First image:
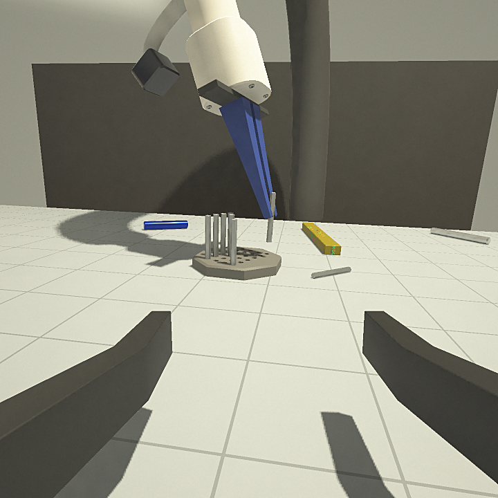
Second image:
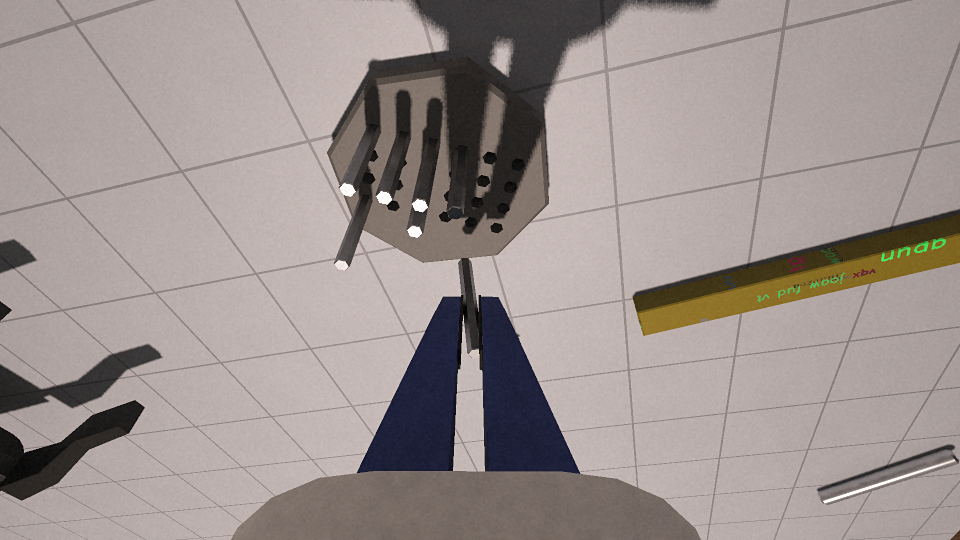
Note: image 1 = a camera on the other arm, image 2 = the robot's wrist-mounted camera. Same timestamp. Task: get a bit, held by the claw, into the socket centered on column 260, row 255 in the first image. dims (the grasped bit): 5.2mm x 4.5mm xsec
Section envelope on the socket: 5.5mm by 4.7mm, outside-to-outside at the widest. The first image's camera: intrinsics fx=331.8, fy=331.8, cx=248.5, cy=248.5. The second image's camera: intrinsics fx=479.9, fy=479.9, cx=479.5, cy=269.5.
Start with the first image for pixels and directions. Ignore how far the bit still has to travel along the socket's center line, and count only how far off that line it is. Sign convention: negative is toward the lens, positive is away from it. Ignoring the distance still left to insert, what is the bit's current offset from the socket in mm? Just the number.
-4.7

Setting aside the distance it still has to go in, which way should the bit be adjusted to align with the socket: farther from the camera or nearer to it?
Farther

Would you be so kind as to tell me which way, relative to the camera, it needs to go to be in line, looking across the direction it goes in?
Away from the camera

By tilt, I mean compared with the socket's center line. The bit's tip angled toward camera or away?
toward

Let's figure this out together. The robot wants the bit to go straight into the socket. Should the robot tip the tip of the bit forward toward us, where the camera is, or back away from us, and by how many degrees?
Back away from us, 7 degrees.

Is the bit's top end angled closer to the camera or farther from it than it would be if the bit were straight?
It's angled farther from the camera.

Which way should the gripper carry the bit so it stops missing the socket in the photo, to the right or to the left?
It should carry it to the left.

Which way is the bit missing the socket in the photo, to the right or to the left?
It's missing it to the right.

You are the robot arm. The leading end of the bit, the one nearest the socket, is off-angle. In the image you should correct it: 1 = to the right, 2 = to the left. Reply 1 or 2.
1
